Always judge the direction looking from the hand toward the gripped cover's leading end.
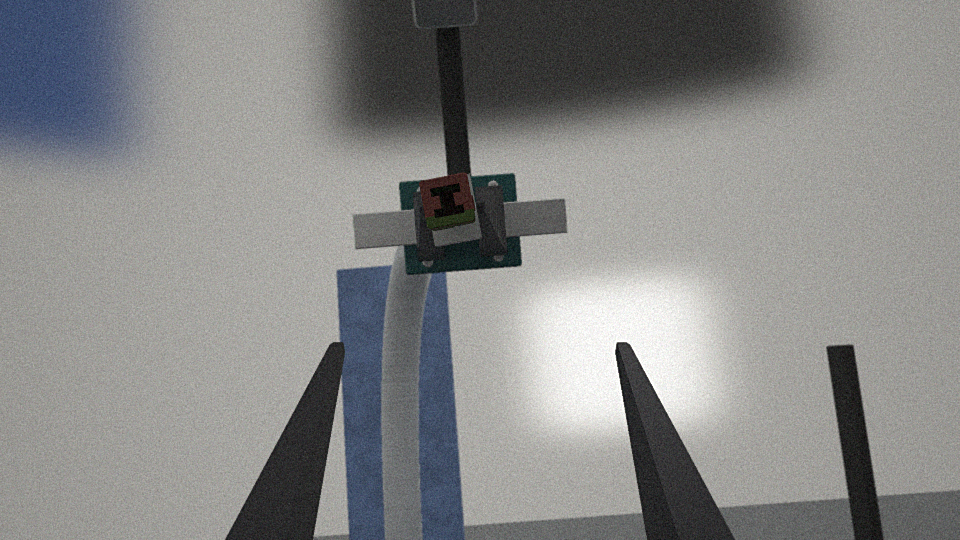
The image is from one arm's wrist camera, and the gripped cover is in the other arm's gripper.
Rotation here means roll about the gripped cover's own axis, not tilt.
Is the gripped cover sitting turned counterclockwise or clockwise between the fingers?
Clockwise
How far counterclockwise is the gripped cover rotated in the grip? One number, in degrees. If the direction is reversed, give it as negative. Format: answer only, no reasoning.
-6
